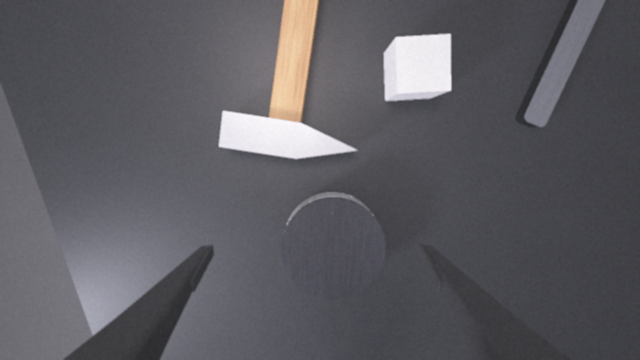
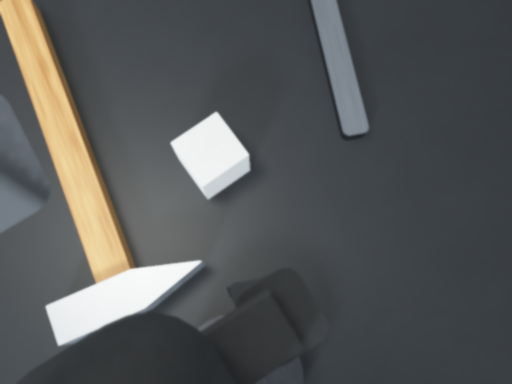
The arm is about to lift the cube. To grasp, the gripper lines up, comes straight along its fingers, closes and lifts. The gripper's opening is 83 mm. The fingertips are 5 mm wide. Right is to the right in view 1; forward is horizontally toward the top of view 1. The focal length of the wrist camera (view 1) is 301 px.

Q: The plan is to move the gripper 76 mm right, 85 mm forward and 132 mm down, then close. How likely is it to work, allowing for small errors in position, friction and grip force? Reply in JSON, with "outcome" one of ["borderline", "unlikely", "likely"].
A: {"outcome": "likely"}

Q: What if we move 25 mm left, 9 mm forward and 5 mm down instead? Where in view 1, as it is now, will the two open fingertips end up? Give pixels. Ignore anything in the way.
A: (156, 223) and (356, 223)

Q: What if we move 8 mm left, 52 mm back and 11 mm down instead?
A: (210, 349) and (390, 347)

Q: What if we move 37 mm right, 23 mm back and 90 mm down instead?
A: (309, 235) and (426, 235)

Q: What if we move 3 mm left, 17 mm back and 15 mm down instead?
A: (221, 273) and (400, 272)

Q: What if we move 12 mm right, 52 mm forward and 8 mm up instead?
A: (234, 115) and (465, 116)

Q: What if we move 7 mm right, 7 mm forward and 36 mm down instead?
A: (250, 211) and (409, 210)

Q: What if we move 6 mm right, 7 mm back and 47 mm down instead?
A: (253, 231) and (400, 231)

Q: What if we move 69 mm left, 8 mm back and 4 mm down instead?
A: (52, 264) and (251, 263)
